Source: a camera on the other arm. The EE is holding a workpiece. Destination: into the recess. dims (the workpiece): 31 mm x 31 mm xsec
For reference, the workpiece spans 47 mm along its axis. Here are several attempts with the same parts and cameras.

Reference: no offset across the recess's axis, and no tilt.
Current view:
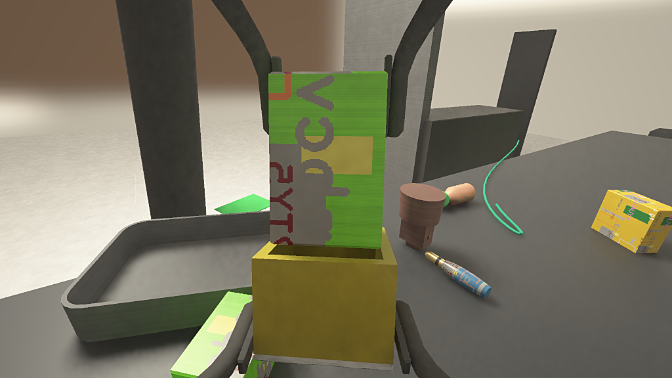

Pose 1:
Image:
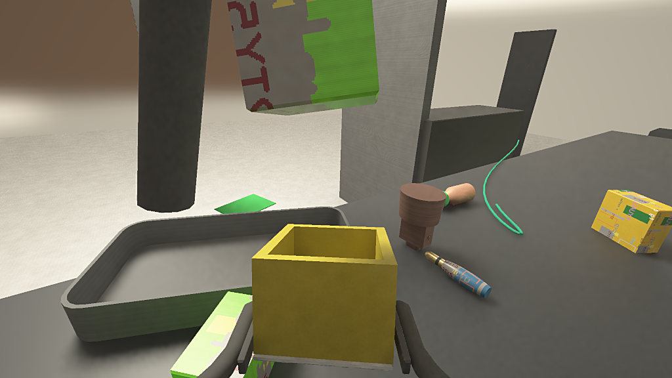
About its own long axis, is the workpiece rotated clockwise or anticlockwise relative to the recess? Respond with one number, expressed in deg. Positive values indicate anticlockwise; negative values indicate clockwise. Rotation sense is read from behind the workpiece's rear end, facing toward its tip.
-2.8

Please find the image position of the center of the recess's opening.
(330,239)

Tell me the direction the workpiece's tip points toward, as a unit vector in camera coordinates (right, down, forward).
[0.12, 0.97, 0.21]

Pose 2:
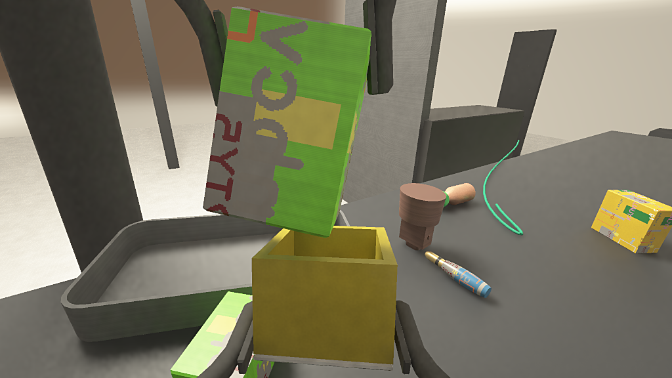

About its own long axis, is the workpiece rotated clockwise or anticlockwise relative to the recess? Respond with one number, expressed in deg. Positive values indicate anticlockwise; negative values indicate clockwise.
-0.6

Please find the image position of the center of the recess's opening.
(330,239)

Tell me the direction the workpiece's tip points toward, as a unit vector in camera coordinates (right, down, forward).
[-0.20, 0.97, 0.12]

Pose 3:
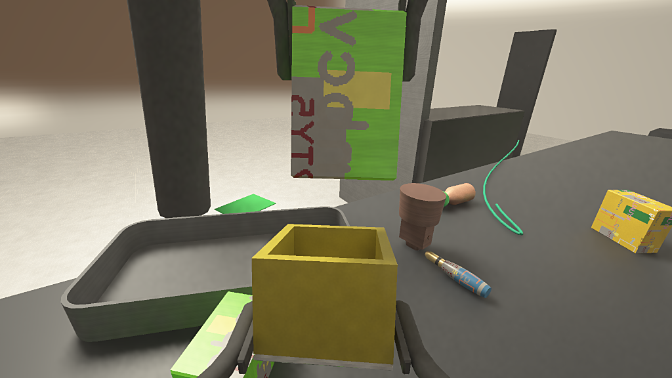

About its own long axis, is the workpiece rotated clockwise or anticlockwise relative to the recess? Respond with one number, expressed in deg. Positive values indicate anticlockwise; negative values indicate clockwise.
+7.0

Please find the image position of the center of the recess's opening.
(330,239)

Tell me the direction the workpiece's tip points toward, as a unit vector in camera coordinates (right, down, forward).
[-0.03, 0.99, 0.13]

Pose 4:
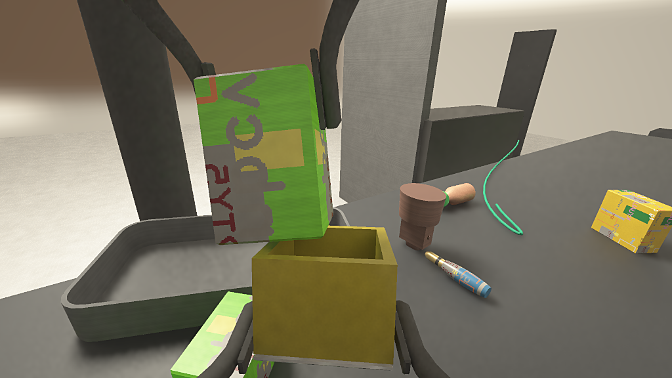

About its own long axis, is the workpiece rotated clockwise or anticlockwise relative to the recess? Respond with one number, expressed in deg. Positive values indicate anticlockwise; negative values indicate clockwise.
0.0

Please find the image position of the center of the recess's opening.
(330,239)

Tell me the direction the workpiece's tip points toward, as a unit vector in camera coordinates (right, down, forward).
[0.09, 0.99, 0.09]

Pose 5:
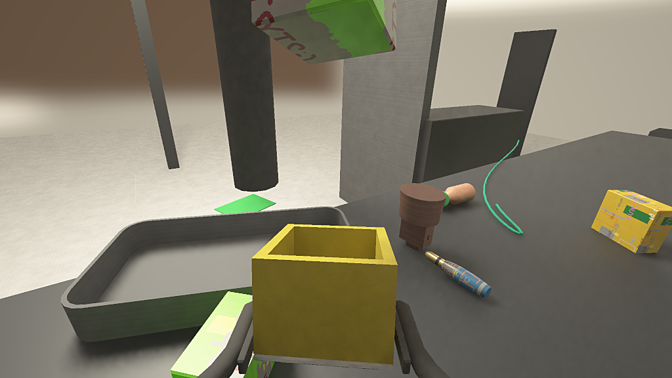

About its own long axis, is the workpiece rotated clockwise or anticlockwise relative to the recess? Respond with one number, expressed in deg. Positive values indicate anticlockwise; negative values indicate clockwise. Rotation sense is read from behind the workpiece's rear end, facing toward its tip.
-17.4

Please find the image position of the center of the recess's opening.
(330,239)

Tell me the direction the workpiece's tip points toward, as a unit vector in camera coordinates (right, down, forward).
[0.01, 1.00, 0.08]

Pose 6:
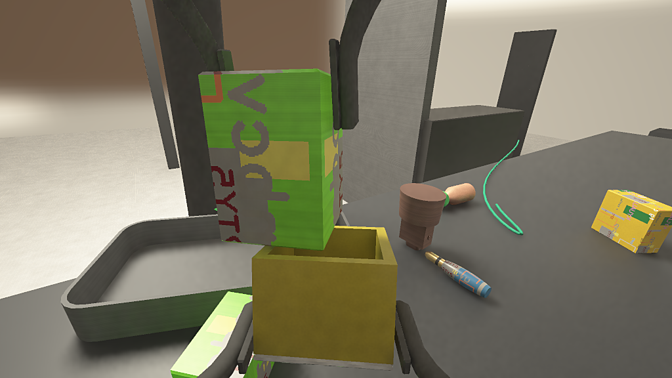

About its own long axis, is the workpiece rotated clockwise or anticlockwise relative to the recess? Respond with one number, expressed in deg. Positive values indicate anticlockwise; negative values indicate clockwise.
-6.1

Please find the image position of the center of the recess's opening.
(330,239)

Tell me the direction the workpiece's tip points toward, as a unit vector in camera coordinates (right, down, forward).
[0.00, 0.96, 0.30]

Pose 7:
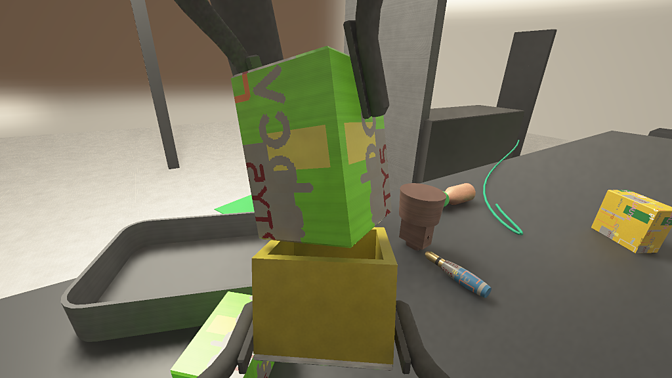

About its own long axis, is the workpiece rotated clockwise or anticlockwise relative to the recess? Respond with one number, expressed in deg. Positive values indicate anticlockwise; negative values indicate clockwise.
-24.6

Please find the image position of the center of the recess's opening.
(330,239)

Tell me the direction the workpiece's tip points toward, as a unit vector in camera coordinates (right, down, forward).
[0.12, 0.98, 0.18]
